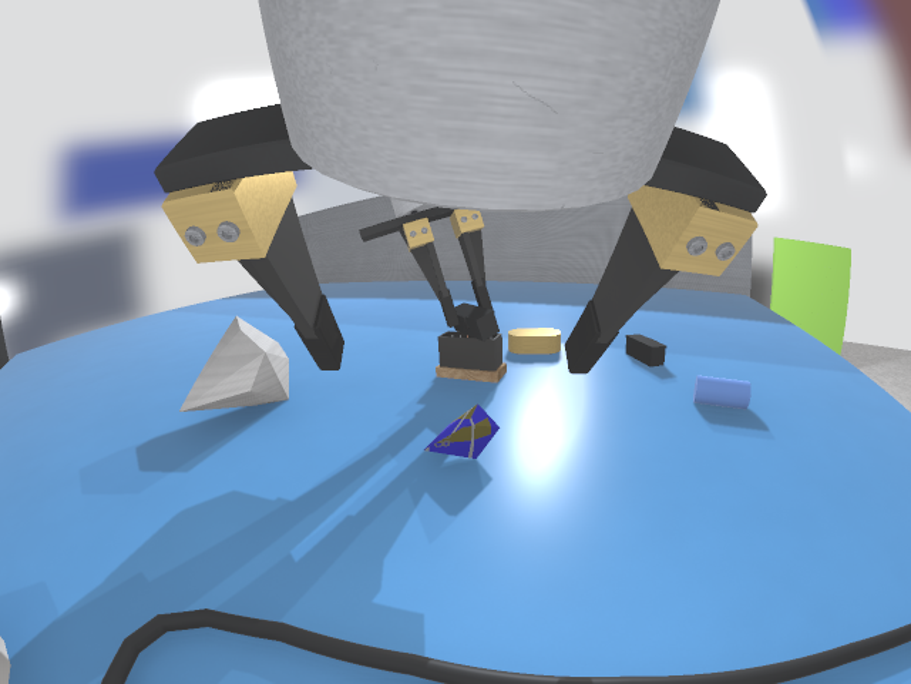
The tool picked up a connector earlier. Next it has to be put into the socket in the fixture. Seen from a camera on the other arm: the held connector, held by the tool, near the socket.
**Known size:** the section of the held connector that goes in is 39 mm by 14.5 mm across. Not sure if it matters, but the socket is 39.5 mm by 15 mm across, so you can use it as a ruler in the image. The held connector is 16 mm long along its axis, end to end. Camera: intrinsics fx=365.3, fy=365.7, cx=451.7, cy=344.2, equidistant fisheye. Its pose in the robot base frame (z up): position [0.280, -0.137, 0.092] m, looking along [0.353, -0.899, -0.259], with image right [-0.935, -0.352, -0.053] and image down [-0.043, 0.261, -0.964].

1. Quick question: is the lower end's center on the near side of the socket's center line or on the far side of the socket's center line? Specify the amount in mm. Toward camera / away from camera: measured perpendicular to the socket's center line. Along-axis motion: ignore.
Can't tell exactly from this view: probably between 15.0 mm to the near side and 3.0 mm to the far side. A closer look or another angle would help.
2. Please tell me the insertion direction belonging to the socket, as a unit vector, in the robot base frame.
[0.00, 0.00, -1.00]
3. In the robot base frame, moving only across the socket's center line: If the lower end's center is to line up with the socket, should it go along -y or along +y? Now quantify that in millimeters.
Hard to tell from this view: probably between 8.0 mm -y and 4.0 mm +y. I'd look again from closer, or from another side.
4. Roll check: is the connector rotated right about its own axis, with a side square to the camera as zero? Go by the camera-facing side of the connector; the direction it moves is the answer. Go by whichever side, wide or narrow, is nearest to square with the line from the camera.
Yes
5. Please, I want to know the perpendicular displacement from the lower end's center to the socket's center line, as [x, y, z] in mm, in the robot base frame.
[4.7, 1.2, 0.0]
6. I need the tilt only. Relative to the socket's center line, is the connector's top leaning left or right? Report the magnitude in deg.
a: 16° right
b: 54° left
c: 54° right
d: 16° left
d
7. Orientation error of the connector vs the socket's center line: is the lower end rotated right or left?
Right
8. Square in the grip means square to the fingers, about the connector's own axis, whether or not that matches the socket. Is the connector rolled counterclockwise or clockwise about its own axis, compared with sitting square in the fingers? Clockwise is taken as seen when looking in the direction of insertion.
Counterclockwise
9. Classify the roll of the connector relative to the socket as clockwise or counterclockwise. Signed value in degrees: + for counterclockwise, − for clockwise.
-39
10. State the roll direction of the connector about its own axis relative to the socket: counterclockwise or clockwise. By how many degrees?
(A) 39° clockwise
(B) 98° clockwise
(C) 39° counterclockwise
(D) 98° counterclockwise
A
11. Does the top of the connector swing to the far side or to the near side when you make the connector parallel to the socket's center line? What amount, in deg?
Far side, 11°
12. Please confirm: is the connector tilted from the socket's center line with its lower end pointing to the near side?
No
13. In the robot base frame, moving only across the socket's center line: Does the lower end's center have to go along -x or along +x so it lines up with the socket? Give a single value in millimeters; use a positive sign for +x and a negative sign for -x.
4.7
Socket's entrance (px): (469, 335)
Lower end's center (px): (476, 331)
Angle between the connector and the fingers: 16°
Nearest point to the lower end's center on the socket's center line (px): (469, 331)
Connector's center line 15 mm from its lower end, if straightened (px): (475, 310)
